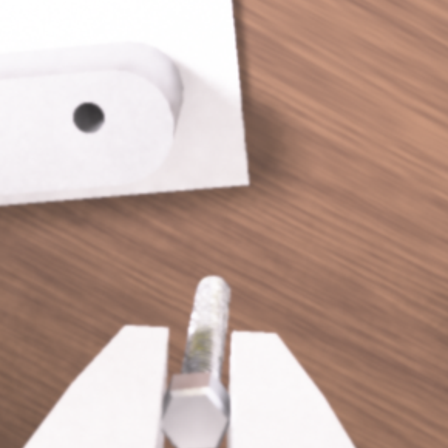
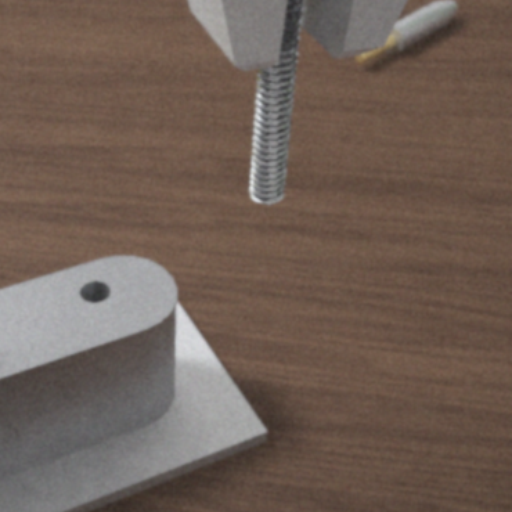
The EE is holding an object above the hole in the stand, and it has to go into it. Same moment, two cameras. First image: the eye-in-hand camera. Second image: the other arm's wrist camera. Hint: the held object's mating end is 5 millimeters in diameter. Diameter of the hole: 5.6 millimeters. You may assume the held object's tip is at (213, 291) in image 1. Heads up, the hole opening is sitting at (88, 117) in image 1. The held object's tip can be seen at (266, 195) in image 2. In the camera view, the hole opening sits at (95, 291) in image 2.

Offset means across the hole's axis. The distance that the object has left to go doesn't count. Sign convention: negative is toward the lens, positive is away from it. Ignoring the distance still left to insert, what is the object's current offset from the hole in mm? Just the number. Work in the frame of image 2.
-9.3
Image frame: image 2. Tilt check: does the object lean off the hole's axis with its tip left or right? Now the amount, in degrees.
Right, 1 degree
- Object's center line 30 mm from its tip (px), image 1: (198, 392)
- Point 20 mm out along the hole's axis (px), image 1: (69, 151)
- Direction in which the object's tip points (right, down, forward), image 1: [0.09, -0.20, 0.98]
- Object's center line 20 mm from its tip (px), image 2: (276, 70)
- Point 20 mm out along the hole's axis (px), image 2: (88, 204)
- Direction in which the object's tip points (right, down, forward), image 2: [0.07, 0.75, 0.66]
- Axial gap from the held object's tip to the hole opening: 29.2 mm
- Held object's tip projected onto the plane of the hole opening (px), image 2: (250, 333)
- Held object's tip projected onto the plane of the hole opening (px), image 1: (219, 222)
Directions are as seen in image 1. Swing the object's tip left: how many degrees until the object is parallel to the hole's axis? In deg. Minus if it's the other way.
1
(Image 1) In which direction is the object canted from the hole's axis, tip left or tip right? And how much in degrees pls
Right, 1 degree
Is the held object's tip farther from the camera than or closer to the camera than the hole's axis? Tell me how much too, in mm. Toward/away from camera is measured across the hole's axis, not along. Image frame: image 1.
Farther, 11.5 mm
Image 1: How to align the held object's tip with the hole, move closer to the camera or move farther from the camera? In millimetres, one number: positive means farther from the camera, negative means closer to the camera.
-11.5
